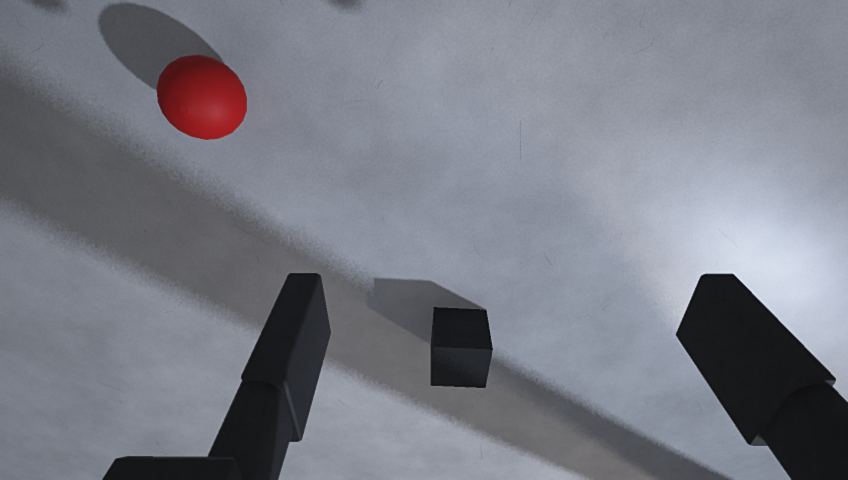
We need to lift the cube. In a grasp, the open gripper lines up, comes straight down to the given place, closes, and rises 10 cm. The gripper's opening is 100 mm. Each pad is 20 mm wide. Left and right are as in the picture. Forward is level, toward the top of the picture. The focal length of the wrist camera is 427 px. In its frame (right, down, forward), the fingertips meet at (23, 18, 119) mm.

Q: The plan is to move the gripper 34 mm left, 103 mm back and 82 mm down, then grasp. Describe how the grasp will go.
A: It's held firmly, and lifts cleanly.
